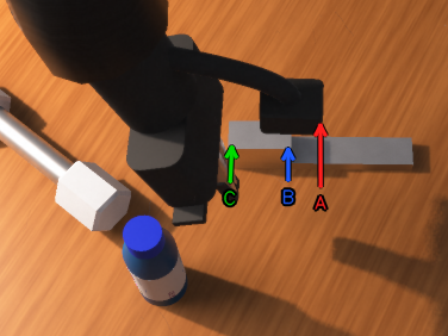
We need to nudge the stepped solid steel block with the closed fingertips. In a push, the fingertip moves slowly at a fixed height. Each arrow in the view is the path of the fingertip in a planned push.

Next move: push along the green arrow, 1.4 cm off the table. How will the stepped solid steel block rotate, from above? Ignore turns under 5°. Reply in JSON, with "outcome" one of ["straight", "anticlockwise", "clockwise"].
{"outcome": "clockwise"}

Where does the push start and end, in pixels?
From (230, 181) to (231, 147)
